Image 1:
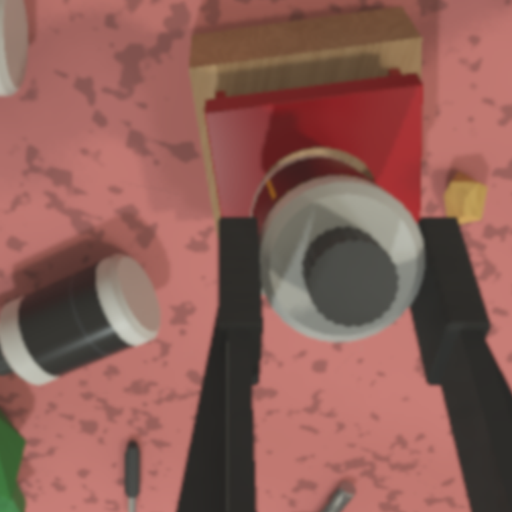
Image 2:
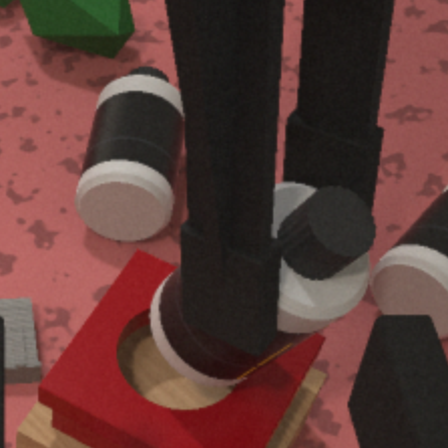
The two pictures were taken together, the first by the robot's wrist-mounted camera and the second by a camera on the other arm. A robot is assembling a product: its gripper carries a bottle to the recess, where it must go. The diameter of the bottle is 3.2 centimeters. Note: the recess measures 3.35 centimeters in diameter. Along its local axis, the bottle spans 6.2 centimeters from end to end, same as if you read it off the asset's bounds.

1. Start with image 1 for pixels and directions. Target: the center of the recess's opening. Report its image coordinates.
(316, 203)
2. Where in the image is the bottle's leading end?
(313, 216)
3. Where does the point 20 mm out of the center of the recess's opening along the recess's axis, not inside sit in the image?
(325, 245)
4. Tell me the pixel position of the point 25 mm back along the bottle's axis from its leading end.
(326, 238)
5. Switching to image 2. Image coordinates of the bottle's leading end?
(205, 329)
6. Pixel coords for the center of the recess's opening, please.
(179, 354)
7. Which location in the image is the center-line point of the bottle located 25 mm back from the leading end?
(253, 291)
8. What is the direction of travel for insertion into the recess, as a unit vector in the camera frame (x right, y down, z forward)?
[-0.01, 0.55, 0.84]
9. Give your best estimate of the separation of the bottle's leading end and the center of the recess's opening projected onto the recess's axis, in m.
0.0126
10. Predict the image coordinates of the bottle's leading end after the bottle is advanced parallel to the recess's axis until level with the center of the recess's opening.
(197, 356)
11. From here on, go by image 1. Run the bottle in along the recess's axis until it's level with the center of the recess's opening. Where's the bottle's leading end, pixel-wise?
(308, 191)
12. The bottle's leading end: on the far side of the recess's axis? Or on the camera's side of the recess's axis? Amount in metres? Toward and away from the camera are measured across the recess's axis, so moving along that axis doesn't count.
0.0045 m to the camera's side
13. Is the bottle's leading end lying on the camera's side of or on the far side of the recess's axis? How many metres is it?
0.0045 m to the camera's side
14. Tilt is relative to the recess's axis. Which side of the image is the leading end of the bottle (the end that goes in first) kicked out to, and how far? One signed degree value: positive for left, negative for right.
5°
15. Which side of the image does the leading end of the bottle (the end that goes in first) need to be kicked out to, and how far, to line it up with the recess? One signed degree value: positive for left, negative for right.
-5°
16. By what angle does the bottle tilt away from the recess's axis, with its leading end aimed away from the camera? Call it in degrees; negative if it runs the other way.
21
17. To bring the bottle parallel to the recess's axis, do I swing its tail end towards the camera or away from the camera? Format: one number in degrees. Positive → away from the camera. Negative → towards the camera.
21
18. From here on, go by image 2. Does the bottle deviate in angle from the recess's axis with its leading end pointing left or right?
Left
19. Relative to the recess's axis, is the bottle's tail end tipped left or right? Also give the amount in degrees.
20° right
